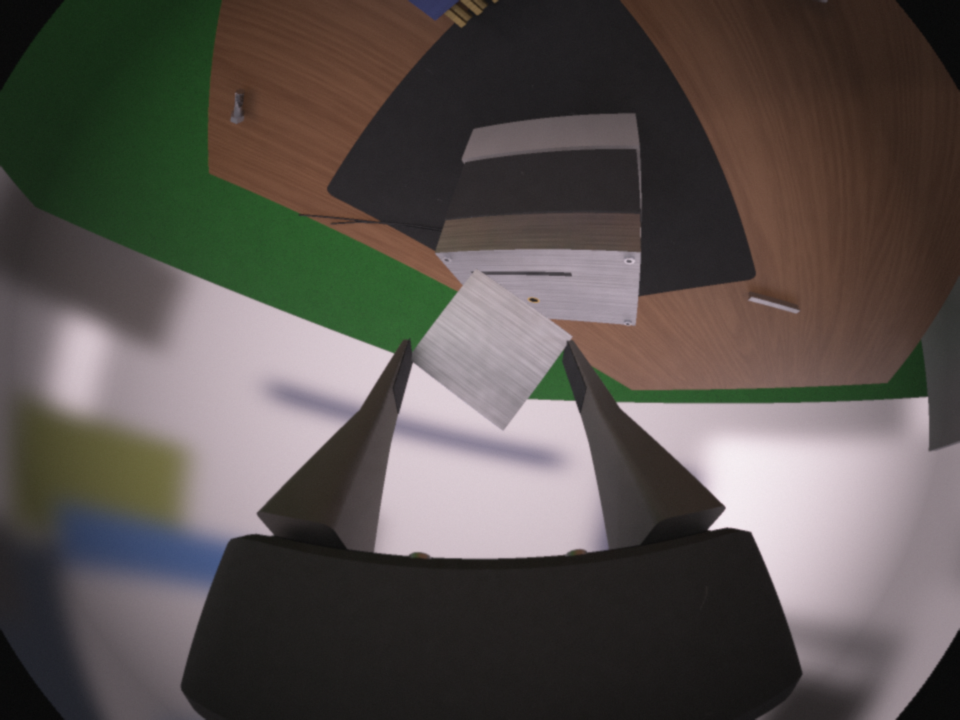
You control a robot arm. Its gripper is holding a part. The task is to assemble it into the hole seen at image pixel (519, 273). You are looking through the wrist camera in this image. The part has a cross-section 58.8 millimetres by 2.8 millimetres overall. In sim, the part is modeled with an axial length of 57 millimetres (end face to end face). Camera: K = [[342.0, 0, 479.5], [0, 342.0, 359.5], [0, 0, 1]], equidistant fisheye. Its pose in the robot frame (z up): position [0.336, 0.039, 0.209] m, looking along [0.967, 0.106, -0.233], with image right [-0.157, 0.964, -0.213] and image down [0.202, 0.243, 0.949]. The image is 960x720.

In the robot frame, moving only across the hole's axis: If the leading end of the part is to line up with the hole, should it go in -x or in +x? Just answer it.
+x
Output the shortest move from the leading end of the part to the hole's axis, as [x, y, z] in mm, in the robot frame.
[17.1, -2.0, 0.0]
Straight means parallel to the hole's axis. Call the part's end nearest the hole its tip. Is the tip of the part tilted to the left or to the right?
The tip is tilted to the right.
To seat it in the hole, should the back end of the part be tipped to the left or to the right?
right
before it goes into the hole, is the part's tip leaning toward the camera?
yes
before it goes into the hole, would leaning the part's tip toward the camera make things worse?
yes
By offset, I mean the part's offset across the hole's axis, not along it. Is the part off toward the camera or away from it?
toward
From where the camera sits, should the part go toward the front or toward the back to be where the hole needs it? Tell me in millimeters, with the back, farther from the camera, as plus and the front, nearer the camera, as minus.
+16.4 mm
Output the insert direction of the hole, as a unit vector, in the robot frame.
[0.00, 0.00, -1.00]
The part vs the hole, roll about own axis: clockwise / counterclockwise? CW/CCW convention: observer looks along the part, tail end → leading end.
Clockwise
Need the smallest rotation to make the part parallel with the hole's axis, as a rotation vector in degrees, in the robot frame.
[-23, -14, 0]
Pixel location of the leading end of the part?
[523, 301]
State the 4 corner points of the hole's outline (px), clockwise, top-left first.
[470, 271], [571, 272], [572, 276], [473, 275]
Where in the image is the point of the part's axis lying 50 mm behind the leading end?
[463, 383]
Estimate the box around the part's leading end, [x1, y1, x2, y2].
[476, 268, 572, 337]
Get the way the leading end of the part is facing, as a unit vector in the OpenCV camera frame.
[0.60, -0.80, 0.03]
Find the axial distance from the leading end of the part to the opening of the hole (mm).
24.6 mm
